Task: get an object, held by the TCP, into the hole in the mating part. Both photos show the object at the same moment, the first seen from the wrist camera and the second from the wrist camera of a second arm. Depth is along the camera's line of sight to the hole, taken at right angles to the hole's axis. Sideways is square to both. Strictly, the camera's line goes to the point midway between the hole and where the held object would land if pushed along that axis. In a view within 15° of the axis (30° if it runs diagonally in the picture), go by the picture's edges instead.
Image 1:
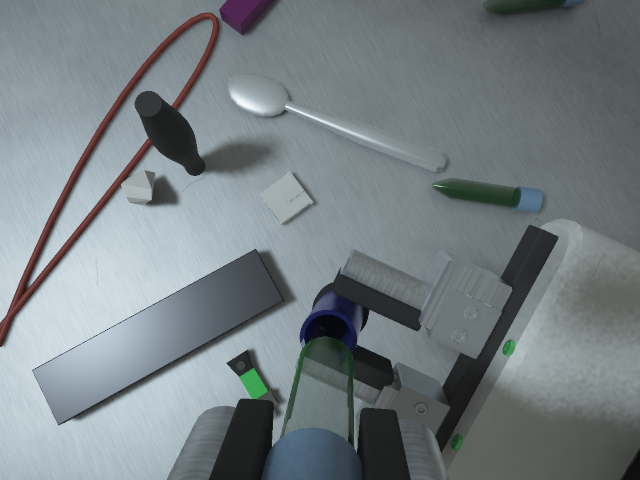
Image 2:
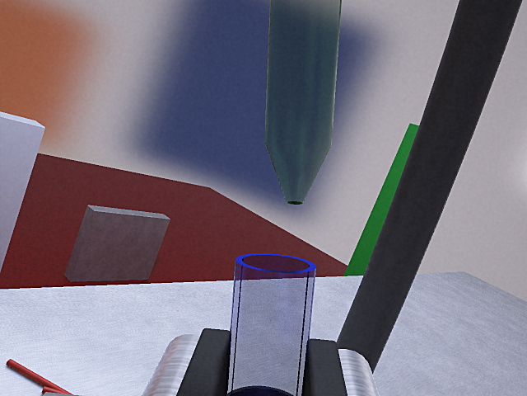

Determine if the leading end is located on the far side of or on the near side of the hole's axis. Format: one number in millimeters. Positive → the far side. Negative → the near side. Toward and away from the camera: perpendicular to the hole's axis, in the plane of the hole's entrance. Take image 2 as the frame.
-0.5
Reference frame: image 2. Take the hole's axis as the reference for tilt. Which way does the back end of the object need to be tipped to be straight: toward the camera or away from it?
The back end needs to be tipped away from the camera.
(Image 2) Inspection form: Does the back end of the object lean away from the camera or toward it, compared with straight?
The back end leans 7° toward the camera.
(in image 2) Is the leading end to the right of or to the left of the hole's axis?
right
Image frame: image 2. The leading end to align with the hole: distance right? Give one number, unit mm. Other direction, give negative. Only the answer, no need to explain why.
-2.7
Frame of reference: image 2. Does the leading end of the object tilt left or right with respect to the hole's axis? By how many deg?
right, 2°
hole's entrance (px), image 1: (328, 338)
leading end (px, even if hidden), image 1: (328, 343)
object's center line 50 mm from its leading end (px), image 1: (315, 458)
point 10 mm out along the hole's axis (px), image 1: (323, 349)
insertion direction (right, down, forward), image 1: [0.14, -0.10, 0.98]
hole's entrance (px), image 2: (275, 262)
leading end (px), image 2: (294, 202)
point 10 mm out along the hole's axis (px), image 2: (280, 213)
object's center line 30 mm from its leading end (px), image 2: (303, 44)
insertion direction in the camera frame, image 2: [-0.08, 0.99, 0.08]
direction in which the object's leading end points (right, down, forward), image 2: [-0.04, 0.98, 0.19]
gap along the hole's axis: 12.4 mm
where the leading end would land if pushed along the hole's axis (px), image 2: (289, 264)
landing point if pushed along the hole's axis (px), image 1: (333, 330)
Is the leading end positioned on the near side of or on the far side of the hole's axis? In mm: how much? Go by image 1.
near side, 2.7 mm
